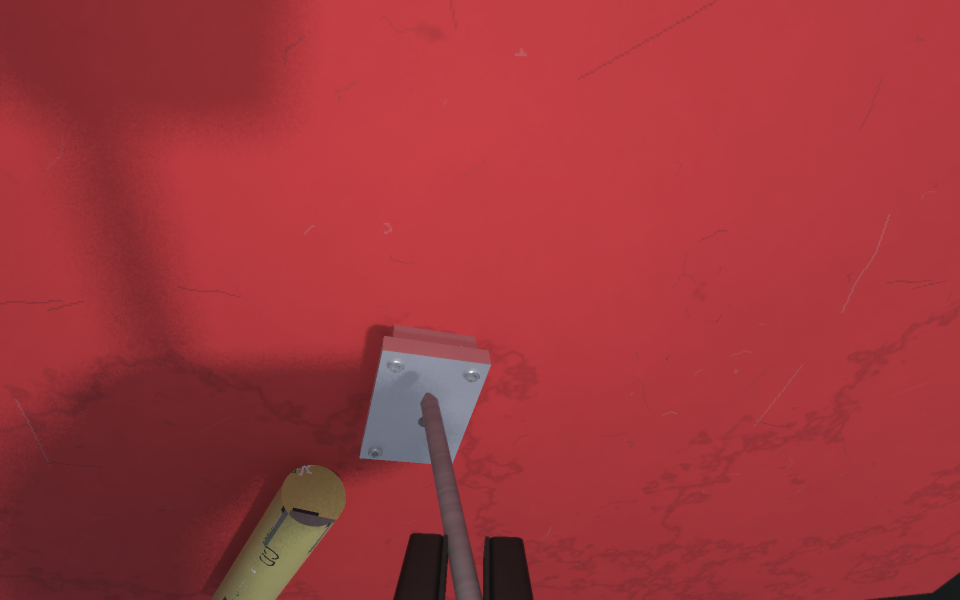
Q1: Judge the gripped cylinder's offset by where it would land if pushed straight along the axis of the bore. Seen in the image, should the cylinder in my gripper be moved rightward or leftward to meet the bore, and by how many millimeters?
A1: Leftward, 0.7 mm
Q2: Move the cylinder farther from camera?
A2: Yes
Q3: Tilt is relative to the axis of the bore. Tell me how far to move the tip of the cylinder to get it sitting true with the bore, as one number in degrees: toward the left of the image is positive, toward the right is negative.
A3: -8°
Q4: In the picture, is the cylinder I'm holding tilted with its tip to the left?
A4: Yes
